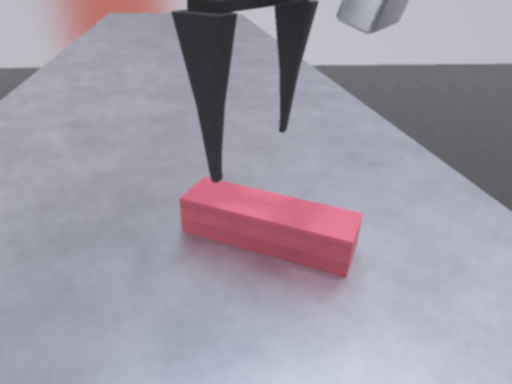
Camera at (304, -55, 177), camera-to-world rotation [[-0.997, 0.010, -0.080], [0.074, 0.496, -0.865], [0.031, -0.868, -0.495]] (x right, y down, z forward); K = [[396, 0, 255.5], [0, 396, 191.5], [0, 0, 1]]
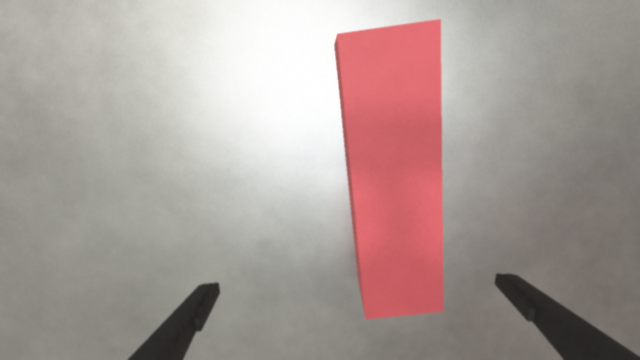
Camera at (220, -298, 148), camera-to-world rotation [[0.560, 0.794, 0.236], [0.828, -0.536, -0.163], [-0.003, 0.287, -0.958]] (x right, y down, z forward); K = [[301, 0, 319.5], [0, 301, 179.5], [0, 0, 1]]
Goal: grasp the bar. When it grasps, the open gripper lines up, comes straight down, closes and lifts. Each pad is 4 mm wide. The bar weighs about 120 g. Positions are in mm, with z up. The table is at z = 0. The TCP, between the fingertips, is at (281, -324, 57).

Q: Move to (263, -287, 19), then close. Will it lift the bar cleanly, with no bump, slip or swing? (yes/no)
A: yes

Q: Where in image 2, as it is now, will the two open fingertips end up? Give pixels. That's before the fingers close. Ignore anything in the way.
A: (287, 164) and (508, 155)

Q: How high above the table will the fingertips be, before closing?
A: 19 mm

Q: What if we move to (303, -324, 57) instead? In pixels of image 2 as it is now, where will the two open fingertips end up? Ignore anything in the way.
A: (256, 327) and (519, 320)

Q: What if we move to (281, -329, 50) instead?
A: (216, 281) and (473, 273)
